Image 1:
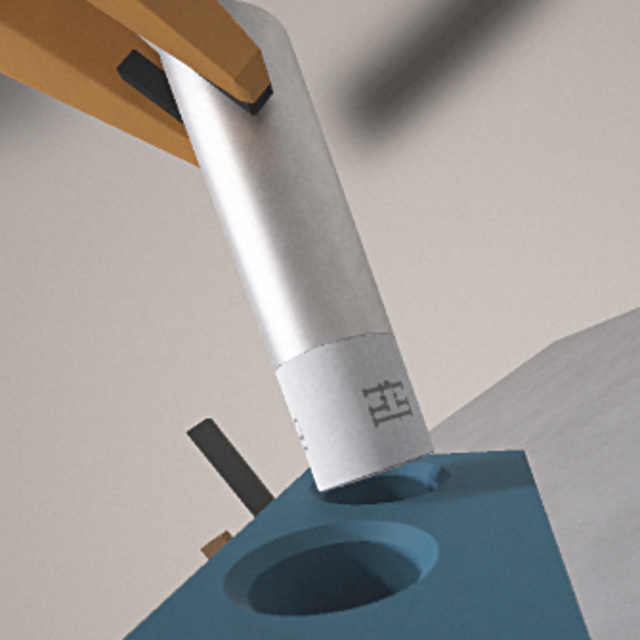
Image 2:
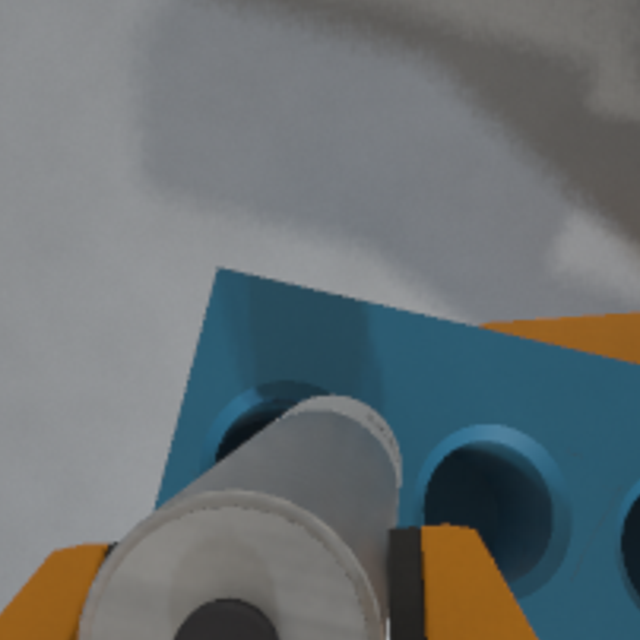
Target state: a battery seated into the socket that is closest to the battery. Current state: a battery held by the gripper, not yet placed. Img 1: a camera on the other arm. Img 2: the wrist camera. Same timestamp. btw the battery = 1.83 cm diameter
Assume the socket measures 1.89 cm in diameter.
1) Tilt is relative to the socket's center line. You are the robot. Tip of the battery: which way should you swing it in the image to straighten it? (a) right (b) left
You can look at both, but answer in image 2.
b

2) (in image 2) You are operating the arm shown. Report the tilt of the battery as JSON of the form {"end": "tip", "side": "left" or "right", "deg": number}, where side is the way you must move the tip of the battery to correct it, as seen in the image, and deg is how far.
{"end": "tip", "side": "left", "deg": 14}

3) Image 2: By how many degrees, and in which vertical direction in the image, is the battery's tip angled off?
14° up
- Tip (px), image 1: (379, 472)
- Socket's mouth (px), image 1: (381, 480)
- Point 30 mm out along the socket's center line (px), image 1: (360, 288)
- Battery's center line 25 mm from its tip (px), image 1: (322, 315)
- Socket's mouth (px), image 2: (286, 467)
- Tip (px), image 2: (331, 466)
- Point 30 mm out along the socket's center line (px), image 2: (319, 443)
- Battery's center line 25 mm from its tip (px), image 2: (309, 507)
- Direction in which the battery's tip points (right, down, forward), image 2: [0.05, 0.15, 0.99]
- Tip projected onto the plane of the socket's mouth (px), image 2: (328, 468)
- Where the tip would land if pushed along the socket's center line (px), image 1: (381, 490)
